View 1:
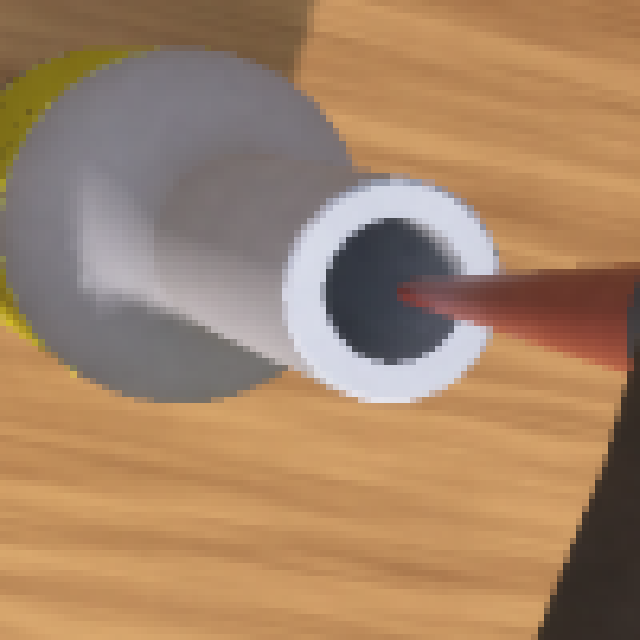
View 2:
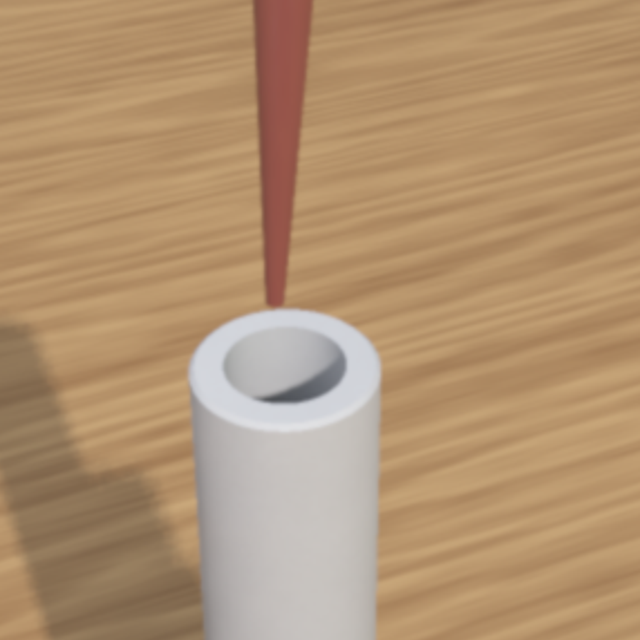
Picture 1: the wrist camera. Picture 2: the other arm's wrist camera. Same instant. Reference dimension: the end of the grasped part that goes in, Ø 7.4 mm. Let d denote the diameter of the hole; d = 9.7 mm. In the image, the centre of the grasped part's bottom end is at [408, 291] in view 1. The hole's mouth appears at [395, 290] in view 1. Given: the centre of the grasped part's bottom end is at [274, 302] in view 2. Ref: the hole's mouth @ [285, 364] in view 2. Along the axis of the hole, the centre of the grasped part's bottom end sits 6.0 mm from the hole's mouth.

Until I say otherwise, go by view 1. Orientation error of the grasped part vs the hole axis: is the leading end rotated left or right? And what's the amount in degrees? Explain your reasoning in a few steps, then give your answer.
Leading end at [408, 291]
30 mm back along its center line: [570, 310]
If it were straight, that would be at [533, 329]
The difference has a component of 37.0 px right
At about 17.11 px/mm, that's 37.0 / 17.11 = 2.2 mm
Its tail end leans asin(2.2 / 30) = 4° that way, so its leading end points left
Final answer: 4° left
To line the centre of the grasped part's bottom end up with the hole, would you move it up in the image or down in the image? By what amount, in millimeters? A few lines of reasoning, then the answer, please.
Leading end at [408, 291], hole at [395, 290]
Gap along the axis ≈ 6.0 mm
Pushed straight in, it lands at [387, 284]
Its miss has a component of 5.6 px up in the image
Scale that way ≈ 15.1 px/mm
Offset = 5.6 / 15.1 = 0.4 mm
Final answer: 0.4 mm down
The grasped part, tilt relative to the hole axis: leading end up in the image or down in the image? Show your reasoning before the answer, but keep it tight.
Leading end at [408, 291]
30 mm back along its center line: [570, 310]
If it were straight, that would be at [533, 329]
The difference has a component of 17.8 px up in the image
At about 17.88 px/mm, that's 17.8 / 17.88 = 1.0 mm
Its tail end leans asin(1.0 / 30) = 2° that way, so its leading end points down in the image
Final answer: Down
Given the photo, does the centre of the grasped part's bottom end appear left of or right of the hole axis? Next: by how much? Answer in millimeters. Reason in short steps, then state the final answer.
Leading end at [408, 291], hole at [395, 290]
Gap along the axis ≈ 6.0 mm
Pushed straight in, it lands at [387, 284]
Its miss has a component of 8.2 px left
Scale that way ≈ 14.72 px/mm
Offset = 8.2 / 14.72 = 0.6 mm
Final answer: 0.6 mm left
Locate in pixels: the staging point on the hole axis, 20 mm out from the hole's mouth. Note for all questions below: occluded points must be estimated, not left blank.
[471, 313]
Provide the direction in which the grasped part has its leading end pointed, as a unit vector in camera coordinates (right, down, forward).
[-0.42, 0.10, 0.90]
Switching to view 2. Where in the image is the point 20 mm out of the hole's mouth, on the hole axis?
[280, 144]
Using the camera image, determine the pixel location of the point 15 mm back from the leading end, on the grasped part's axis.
[279, 125]
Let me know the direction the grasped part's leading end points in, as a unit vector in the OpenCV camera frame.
[-0.04, 0.87, 0.49]
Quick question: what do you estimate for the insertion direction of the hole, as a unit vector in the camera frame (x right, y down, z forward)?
[0.00, 0.84, 0.55]
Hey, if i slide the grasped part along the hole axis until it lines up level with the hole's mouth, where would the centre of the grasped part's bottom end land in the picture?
[276, 364]
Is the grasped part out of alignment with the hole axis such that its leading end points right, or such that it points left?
Left
